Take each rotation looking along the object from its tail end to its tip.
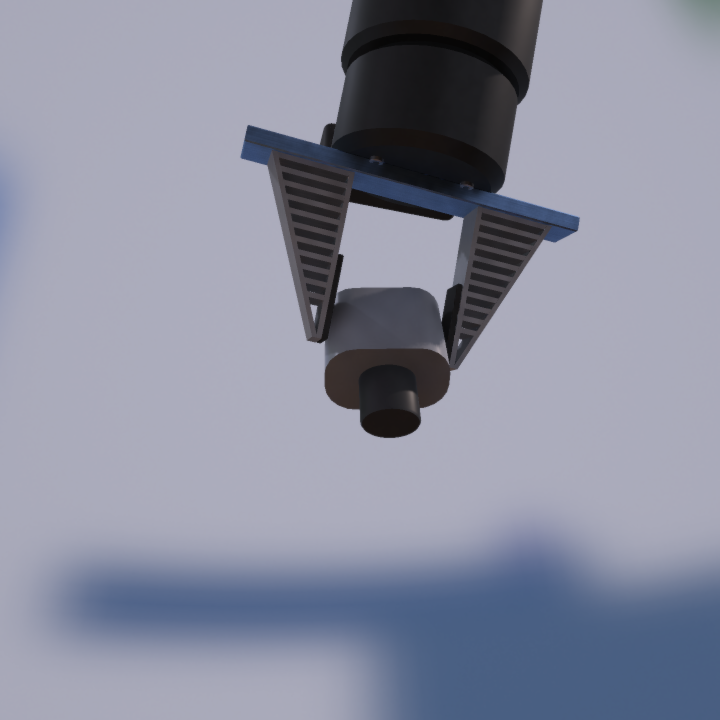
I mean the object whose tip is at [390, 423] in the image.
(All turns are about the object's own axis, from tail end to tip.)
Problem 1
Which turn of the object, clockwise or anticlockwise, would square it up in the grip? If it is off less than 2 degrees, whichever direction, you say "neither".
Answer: anticlockwise
